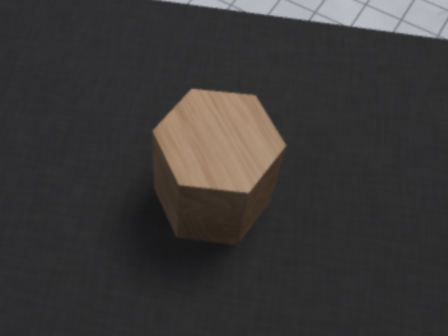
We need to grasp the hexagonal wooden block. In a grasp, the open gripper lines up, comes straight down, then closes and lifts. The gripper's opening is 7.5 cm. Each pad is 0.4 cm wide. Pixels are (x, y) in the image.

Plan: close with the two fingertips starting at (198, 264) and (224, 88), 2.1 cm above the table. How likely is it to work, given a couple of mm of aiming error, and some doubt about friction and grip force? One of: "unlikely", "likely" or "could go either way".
likely
